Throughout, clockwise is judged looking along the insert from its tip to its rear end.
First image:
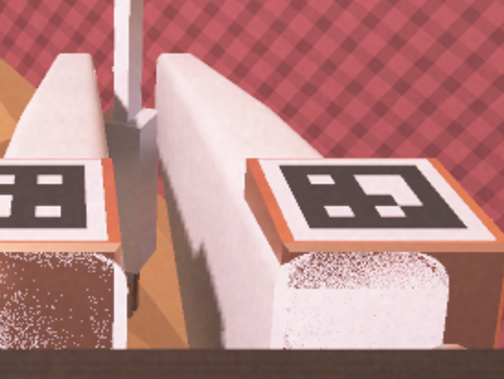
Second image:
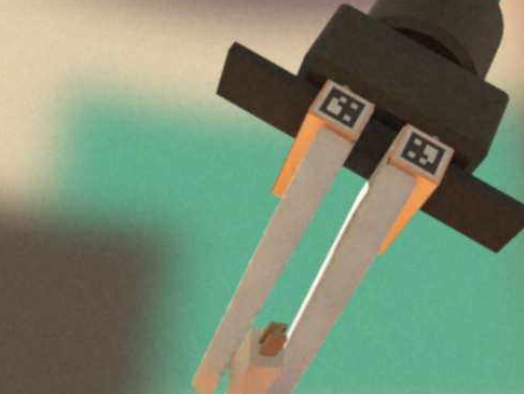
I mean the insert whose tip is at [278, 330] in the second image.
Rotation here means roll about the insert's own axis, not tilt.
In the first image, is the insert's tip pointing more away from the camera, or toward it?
away
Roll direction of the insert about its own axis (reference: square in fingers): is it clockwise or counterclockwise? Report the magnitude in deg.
counterclockwise, 25°
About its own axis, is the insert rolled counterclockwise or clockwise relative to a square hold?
counterclockwise
